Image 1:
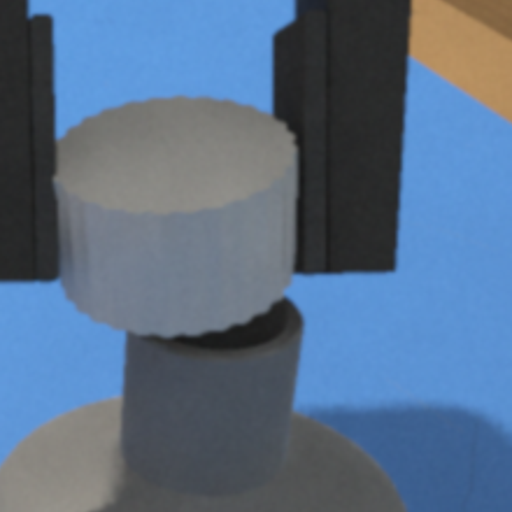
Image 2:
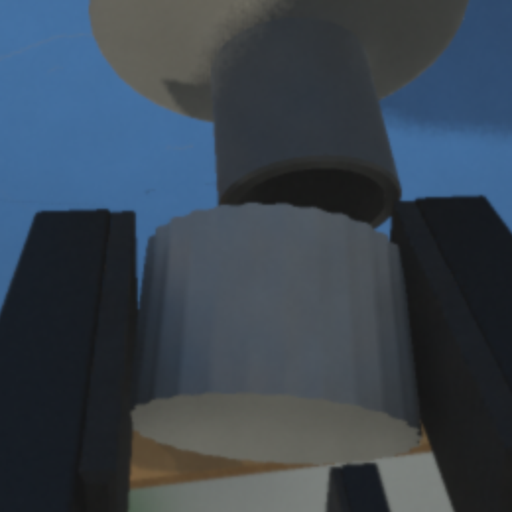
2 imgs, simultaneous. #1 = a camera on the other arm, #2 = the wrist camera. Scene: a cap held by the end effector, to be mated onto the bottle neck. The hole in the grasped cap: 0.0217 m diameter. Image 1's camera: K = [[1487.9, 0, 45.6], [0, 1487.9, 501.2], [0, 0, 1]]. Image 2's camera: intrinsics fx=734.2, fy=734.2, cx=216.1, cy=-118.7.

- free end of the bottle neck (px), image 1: x=215, y=313
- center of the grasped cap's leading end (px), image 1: x=176, y=270
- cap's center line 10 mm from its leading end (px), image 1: x=173, y=189
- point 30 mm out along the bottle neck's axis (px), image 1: x=240, y=52
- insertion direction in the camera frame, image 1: [-0.02, 0.81, 0.59]
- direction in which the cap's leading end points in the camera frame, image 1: [0.09, 0.76, 0.65]
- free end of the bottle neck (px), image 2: x=310, y=208
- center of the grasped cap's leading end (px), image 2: x=272, y=259
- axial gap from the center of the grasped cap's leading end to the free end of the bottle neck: 5.4 mm
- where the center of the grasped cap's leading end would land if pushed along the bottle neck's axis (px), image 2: x=266, y=208
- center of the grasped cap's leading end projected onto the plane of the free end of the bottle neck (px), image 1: x=173, y=312
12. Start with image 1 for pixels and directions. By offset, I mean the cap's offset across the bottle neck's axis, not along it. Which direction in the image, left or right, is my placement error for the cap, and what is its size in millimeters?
Left, 4.8 mm
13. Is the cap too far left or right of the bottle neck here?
left
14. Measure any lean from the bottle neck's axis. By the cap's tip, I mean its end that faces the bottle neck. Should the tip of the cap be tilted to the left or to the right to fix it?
The tip should be tilted to the left.
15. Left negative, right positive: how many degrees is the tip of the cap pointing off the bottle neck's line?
6°
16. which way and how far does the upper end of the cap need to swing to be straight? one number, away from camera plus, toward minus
+5°
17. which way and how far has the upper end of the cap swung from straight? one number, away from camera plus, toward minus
-5°
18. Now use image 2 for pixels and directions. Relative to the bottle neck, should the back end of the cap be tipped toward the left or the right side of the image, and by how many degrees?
Toward the right side, 7 degrees
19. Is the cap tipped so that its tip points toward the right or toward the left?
Its tip points toward the right.
